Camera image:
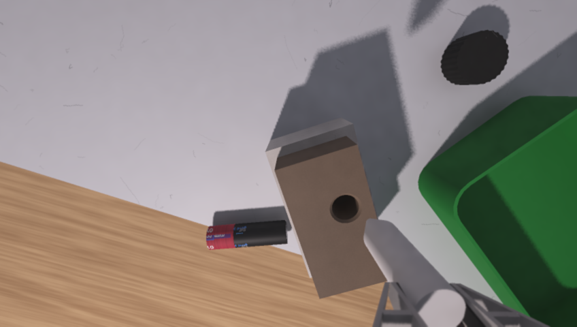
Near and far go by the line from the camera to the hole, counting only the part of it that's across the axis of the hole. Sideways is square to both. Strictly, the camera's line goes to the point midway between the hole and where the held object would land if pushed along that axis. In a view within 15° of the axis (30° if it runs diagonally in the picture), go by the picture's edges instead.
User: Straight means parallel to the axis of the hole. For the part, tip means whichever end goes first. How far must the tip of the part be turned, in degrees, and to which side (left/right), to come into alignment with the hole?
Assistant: 3 degrees, right
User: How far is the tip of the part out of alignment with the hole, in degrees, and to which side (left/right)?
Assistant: 3 degrees, left
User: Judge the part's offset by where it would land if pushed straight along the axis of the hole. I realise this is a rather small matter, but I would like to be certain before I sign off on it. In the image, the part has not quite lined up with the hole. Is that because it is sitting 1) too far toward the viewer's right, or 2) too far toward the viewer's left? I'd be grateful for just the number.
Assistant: 1
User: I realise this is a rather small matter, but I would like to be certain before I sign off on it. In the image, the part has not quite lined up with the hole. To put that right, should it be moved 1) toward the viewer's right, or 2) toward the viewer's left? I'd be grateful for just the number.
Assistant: 2
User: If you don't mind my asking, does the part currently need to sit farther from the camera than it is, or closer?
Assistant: farther
